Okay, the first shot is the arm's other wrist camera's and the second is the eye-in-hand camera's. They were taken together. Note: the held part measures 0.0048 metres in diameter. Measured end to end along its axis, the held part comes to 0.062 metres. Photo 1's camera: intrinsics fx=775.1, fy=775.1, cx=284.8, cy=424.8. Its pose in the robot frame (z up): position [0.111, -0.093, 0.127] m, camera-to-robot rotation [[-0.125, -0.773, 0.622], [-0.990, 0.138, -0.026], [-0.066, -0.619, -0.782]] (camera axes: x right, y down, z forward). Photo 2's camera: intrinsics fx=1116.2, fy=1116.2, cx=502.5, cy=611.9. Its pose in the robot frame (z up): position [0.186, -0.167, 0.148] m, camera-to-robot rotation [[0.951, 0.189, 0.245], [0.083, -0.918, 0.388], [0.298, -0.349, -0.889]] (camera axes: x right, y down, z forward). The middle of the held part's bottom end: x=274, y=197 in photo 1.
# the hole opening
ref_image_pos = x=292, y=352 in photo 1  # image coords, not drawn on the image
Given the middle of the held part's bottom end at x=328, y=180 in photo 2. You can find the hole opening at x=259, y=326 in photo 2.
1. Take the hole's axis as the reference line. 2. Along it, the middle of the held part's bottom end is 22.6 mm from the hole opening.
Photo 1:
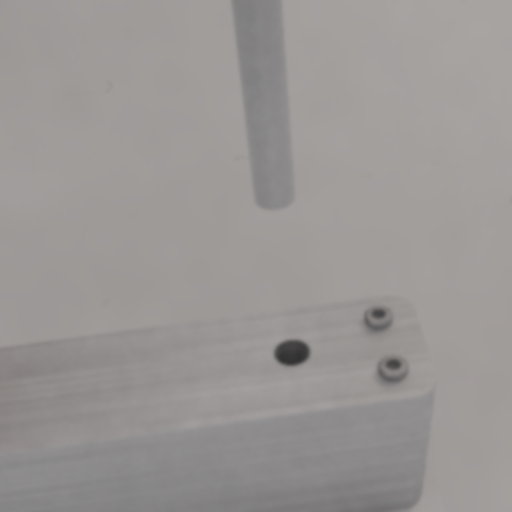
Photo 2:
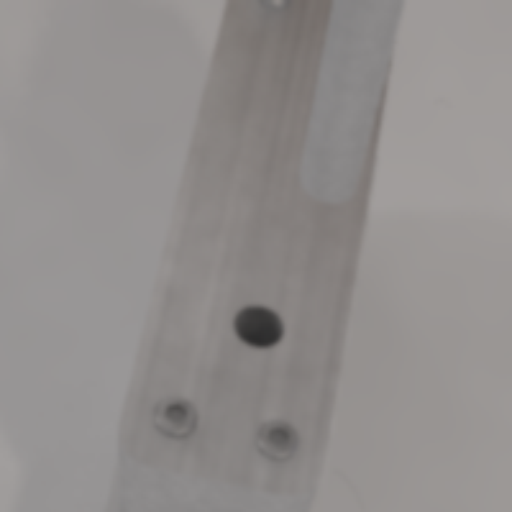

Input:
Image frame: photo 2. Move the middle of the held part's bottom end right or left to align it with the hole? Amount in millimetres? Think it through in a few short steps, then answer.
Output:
Tip at x=328, y=180, hole at x=259, y=326
Gap along the axis ≈ 22.6 mm
Pushed straight in, it lands at x=293, y=333
Its miss has a component of 34.6 px right
Scale that way ≈ 10.13 px/mm
Offset = 34.6 / 10.13 = 3.4 mm
So: 3.4 mm left
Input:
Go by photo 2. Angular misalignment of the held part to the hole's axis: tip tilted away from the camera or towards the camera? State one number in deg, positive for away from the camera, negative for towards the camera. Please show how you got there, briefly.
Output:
If it were straight, the held part would be seen about 42° from end-on
It's seen about 42° from end-on
Its upper end leans 42 - 42 = 0°
So: 0
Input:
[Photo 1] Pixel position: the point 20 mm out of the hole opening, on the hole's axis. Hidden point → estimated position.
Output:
x=282, y=233
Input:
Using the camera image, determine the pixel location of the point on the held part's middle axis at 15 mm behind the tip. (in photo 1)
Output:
x=263, y=71
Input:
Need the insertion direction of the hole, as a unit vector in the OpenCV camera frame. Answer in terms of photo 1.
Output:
[0.07, 0.62, 0.78]
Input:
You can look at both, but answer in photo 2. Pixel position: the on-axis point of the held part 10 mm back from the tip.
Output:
x=348, y=89
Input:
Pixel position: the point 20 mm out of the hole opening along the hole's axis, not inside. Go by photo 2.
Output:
x=283, y=191
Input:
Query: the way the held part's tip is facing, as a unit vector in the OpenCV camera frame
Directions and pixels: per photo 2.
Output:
[-0.30, 0.35, 0.89]
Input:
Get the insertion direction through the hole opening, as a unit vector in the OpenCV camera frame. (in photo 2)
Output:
[-0.30, 0.35, 0.89]
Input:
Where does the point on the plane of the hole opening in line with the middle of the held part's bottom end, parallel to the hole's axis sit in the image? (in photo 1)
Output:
x=287, y=335
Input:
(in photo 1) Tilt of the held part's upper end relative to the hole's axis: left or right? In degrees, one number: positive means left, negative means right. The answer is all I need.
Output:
0
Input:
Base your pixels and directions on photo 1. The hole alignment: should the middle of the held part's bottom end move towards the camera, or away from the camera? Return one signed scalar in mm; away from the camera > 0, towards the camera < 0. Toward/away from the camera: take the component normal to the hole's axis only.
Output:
-3.4
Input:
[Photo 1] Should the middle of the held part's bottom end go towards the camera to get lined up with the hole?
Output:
yes
